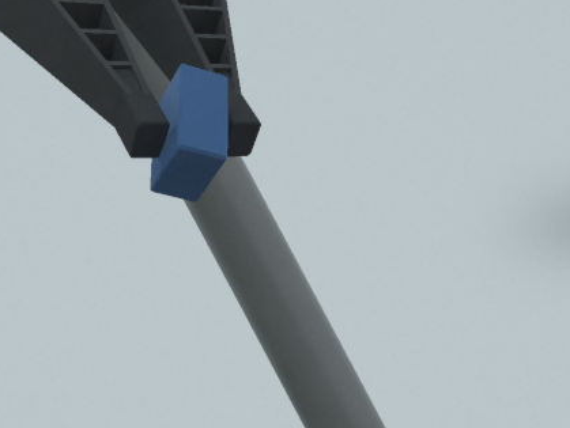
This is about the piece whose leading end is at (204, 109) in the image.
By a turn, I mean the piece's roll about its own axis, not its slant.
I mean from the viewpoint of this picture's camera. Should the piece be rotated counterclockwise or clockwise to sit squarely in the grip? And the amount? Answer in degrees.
17° counterclockwise
